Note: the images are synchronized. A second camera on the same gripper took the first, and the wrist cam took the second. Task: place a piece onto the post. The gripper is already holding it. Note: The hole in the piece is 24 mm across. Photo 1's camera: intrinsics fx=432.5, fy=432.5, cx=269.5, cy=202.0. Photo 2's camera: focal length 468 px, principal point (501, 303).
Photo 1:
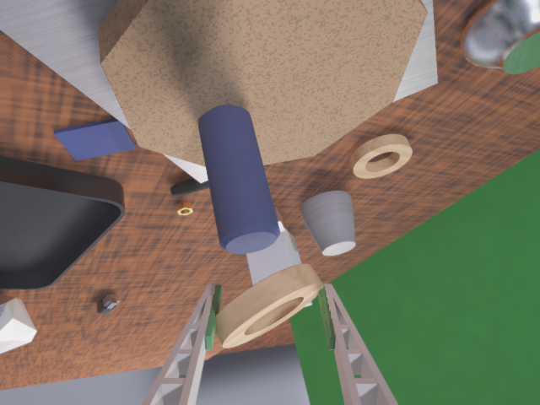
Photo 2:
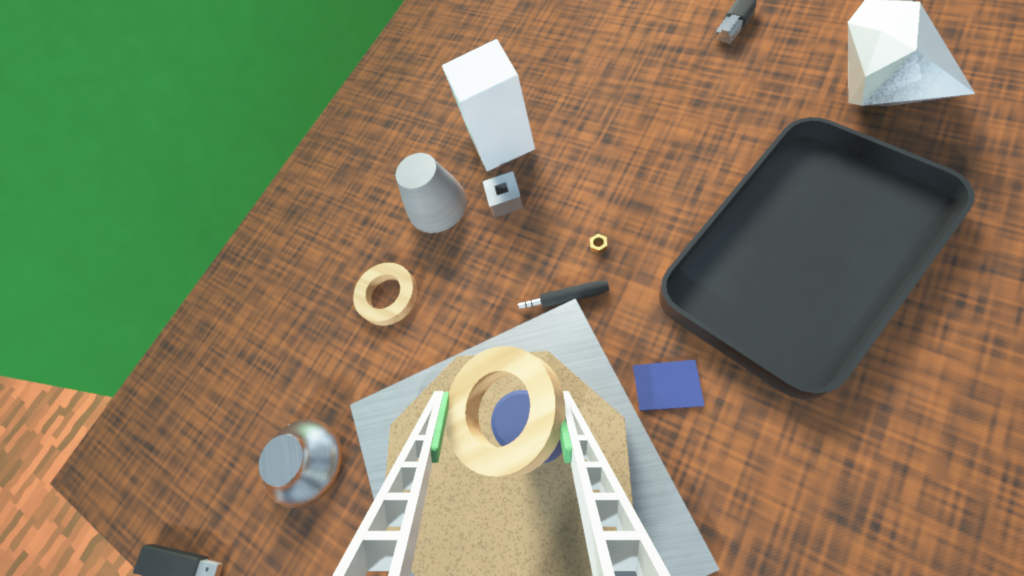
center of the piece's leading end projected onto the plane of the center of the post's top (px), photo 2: (520, 420)
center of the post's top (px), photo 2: (520, 420)
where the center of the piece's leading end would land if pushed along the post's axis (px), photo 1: (251, 243)
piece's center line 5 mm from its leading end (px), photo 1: (270, 308)
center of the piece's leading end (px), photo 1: (262, 296)

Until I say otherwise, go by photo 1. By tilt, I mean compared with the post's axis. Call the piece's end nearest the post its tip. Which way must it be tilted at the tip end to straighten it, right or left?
right

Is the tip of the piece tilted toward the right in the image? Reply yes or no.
no
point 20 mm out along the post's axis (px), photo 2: (509, 411)
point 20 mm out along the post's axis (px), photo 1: (262, 294)
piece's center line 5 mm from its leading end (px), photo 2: (501, 409)
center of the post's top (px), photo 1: (251, 243)
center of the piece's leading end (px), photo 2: (509, 411)
